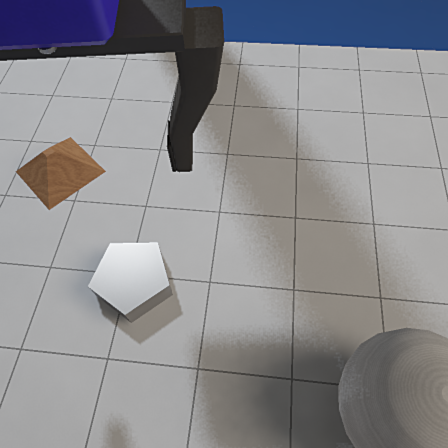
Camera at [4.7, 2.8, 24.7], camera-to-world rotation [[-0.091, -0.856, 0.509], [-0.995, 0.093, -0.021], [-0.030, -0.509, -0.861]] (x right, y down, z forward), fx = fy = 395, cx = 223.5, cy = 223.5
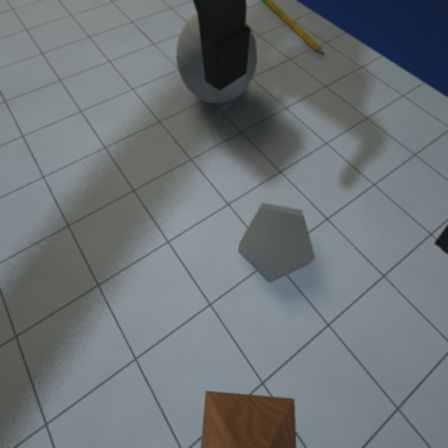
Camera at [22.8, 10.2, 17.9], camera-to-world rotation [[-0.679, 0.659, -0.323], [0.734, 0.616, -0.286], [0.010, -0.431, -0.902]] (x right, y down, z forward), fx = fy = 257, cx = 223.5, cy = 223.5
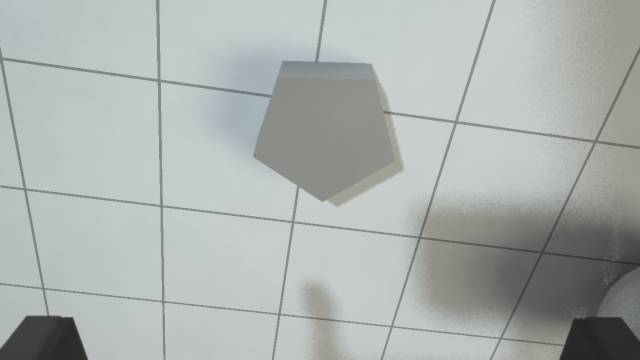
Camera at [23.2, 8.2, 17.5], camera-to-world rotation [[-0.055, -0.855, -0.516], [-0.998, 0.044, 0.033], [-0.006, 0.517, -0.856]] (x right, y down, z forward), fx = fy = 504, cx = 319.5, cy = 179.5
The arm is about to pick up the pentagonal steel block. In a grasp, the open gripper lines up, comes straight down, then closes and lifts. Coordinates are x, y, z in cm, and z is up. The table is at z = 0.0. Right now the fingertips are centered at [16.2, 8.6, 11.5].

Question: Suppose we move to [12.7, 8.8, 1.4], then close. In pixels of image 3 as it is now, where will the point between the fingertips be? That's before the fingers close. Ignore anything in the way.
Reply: [320, 195]

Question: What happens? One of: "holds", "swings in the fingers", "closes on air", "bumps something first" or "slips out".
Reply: slips out
